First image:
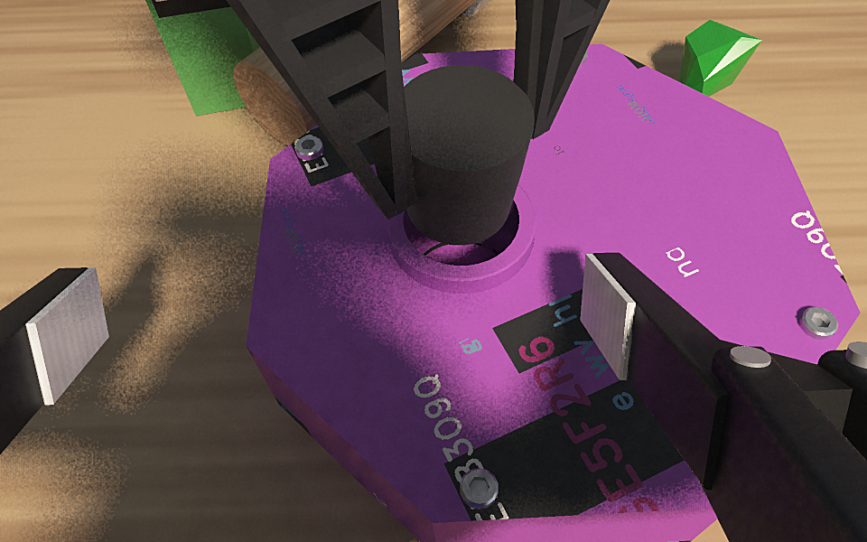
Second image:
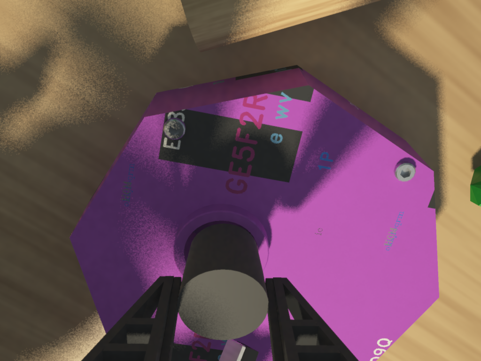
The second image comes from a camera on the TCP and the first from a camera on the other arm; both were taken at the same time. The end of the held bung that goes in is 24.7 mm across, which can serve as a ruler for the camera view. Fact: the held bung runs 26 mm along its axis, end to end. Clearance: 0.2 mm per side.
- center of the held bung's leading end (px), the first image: (458, 201)
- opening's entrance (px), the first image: (461, 217)
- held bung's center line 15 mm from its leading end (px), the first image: (460, 156)
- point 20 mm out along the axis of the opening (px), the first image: (460, 153)
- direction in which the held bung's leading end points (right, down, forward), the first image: [-0.01, 0.52, 0.86]
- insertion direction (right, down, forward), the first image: [0.03, 0.56, 0.83]
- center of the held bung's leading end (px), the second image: (223, 252)
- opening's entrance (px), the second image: (221, 253)
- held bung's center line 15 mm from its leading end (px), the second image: (223, 280)
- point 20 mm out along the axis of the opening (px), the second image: (220, 288)
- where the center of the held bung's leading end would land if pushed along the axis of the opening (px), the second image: (223, 247)
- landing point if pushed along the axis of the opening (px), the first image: (458, 209)
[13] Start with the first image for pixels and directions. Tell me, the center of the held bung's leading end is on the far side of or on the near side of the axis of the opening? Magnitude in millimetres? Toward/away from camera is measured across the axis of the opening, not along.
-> 2.3 mm to the far side
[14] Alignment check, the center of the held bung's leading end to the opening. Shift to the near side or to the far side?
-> near side
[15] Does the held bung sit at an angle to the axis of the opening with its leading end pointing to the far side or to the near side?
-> far side
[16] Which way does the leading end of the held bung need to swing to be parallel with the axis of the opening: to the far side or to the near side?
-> near side
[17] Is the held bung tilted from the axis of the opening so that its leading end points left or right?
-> left
